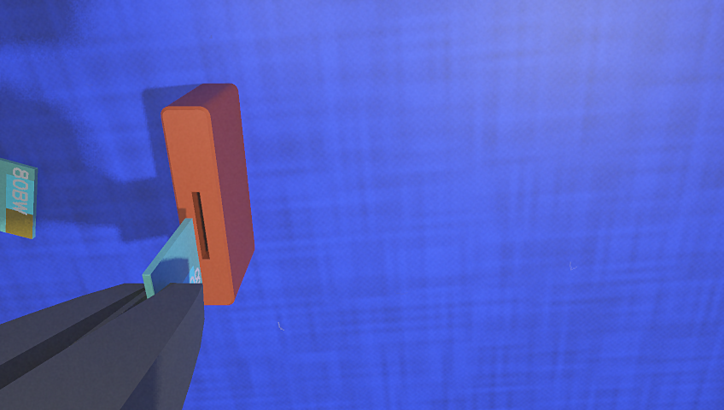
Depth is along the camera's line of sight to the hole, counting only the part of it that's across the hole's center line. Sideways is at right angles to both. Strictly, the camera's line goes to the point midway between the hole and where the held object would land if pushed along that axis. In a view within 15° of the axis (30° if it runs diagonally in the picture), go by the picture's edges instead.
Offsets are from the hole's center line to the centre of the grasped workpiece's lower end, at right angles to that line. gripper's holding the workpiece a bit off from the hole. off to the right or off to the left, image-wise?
to the right

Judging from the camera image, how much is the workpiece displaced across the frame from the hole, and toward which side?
3 mm toward the right

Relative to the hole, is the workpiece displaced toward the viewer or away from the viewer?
Away from the viewer

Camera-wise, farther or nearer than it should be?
Farther

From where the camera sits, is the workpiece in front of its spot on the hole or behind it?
behind
